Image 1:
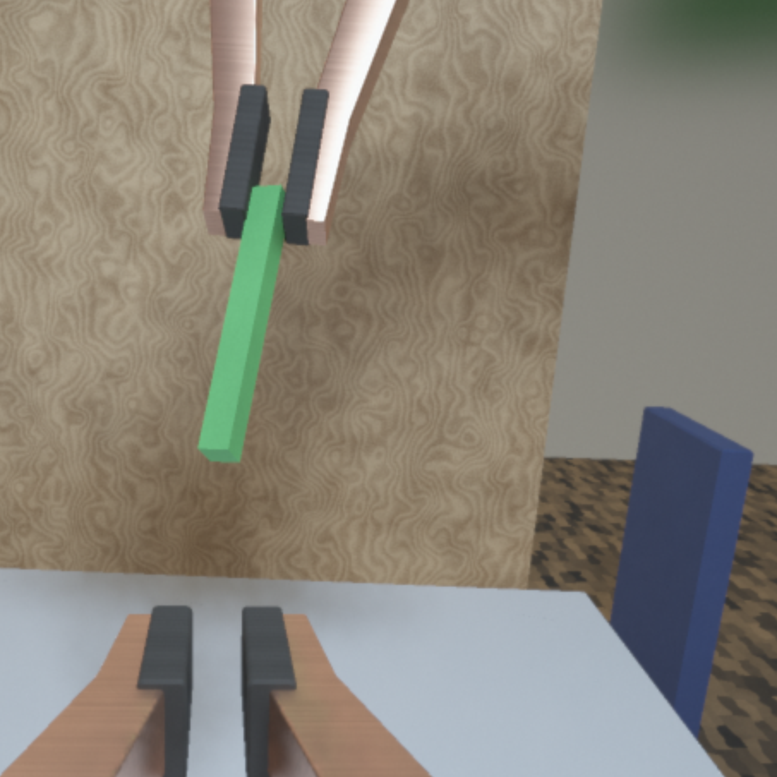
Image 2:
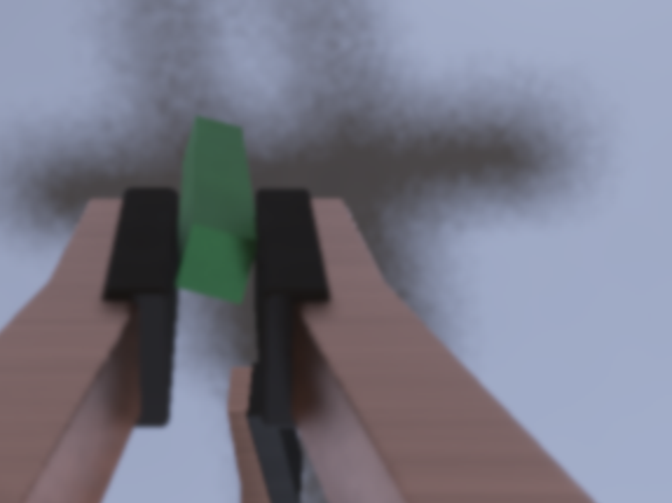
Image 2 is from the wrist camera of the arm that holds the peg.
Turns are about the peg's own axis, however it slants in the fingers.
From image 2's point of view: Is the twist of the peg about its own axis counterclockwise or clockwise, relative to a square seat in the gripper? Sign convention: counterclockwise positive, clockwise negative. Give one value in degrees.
-15

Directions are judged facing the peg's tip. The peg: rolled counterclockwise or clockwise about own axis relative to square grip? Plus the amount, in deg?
counterclockwise, 15°
